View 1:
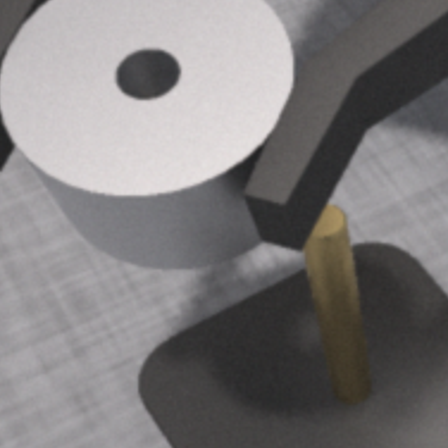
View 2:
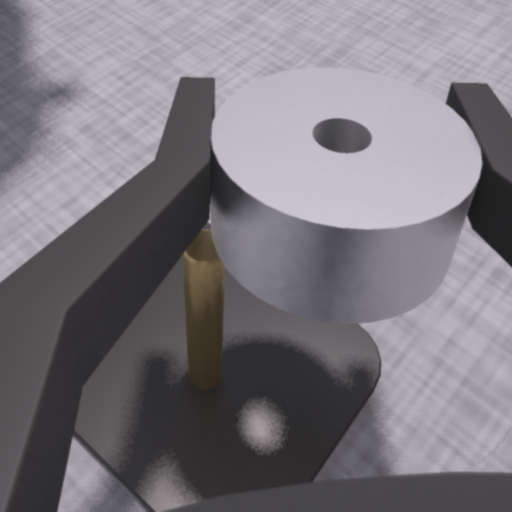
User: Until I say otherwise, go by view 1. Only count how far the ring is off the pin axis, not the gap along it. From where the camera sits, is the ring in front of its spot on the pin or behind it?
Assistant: behind
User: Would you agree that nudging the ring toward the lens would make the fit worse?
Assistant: No
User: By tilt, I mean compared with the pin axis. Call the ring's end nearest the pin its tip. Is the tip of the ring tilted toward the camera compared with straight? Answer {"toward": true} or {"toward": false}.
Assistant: {"toward": false}
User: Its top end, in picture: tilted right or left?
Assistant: left
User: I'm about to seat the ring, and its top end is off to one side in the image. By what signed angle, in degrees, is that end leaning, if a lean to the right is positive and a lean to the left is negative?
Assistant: -4°
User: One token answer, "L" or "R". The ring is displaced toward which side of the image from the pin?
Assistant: L
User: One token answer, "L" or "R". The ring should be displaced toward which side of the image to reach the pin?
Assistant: R
